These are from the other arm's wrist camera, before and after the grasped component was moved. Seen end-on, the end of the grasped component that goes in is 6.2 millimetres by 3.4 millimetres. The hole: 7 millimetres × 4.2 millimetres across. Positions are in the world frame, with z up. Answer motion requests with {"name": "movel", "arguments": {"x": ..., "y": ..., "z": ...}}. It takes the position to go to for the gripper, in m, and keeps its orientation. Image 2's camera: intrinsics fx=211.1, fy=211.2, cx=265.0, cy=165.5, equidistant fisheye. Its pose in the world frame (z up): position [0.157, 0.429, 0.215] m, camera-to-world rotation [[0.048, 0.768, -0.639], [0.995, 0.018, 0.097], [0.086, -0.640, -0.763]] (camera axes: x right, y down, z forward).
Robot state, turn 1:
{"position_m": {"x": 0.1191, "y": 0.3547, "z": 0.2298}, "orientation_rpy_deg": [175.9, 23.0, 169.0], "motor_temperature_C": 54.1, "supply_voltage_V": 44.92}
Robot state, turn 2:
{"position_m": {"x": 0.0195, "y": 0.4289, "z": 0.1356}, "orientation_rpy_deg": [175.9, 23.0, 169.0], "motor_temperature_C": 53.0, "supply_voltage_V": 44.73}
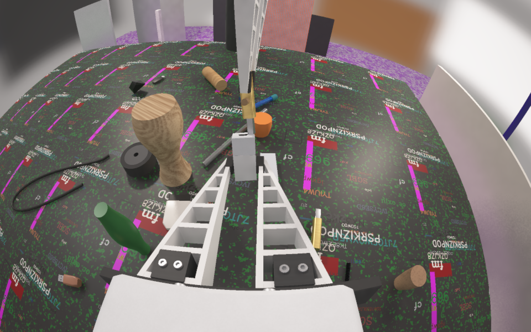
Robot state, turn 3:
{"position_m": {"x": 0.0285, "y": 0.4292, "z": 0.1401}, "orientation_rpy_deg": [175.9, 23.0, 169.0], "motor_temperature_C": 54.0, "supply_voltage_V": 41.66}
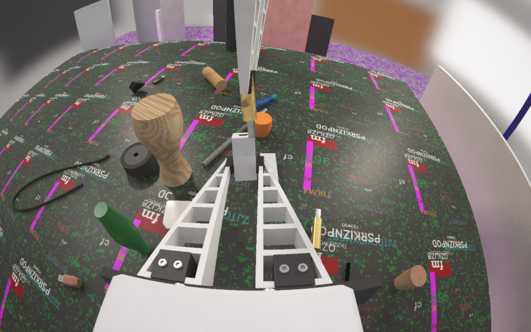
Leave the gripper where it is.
{"name": "movel", "arguments": {"x": 0.0285, "y": 0.4292, "z": 0.1401}}
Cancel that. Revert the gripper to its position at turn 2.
{"name": "movel", "arguments": {"x": 0.0195, "y": 0.4289, "z": 0.1356}}
